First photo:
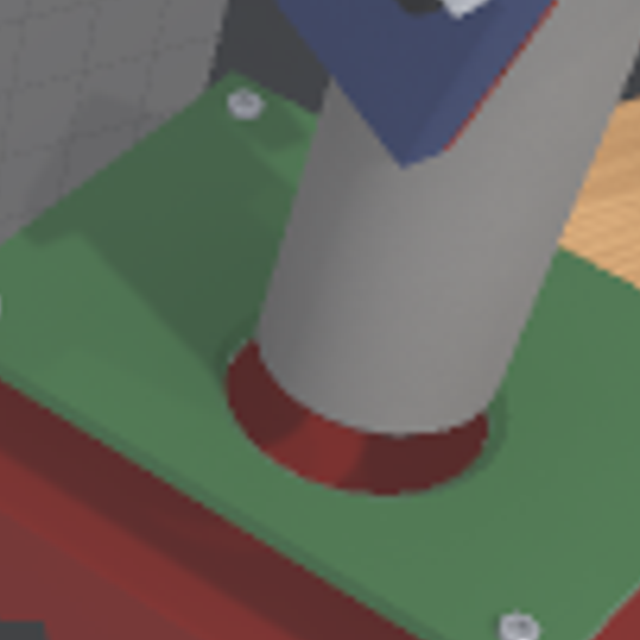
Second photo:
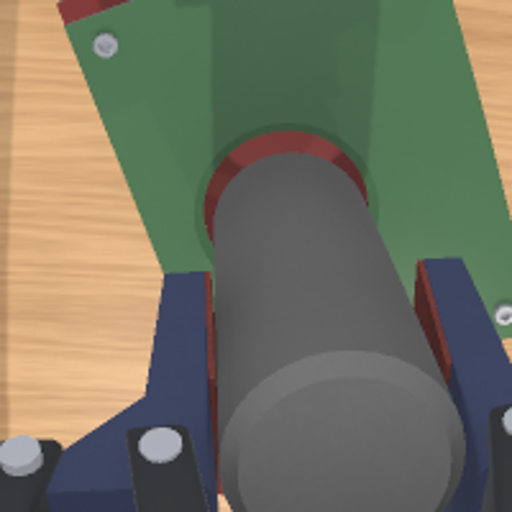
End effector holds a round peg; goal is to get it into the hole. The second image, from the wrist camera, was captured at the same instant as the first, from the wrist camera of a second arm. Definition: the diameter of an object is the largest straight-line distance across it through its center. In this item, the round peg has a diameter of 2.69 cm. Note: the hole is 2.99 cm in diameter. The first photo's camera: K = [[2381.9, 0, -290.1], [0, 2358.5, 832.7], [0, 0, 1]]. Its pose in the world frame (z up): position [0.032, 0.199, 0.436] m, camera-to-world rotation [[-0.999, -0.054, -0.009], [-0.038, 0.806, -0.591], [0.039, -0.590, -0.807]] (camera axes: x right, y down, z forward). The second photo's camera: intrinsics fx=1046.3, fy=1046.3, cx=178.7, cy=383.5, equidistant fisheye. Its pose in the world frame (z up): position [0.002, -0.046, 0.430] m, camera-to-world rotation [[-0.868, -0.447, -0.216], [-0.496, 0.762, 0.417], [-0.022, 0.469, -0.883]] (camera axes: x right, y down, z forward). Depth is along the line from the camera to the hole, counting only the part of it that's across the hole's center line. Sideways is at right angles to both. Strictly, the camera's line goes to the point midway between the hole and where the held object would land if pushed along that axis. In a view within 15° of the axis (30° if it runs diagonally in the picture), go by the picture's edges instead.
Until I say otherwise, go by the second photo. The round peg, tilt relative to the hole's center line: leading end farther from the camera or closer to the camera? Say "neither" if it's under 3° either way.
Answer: neither
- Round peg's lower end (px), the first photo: (374, 362)
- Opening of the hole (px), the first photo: (359, 392)
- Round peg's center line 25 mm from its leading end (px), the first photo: (438, 180)
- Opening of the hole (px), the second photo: (287, 213)
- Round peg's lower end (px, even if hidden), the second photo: (290, 223)
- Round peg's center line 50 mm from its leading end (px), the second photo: (319, 350)
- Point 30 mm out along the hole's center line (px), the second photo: (301, 276)
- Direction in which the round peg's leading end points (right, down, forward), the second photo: [0.02, -0.47, 0.88]
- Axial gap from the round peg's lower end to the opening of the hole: 4.8 mm
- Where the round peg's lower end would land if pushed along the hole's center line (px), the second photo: (288, 215)
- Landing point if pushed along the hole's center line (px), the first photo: (363, 394)
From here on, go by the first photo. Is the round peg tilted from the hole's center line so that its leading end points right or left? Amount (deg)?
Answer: 0.0°
